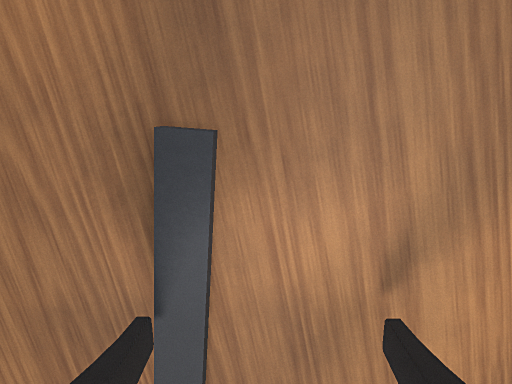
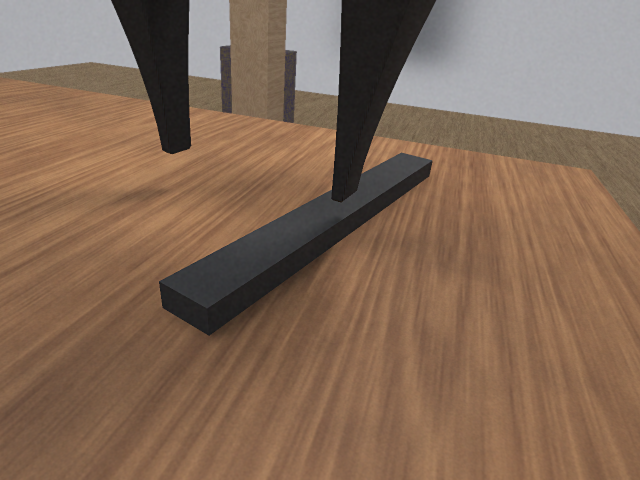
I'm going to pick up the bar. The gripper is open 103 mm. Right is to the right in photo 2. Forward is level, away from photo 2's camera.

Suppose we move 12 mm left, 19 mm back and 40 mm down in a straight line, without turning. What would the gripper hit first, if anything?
The bar
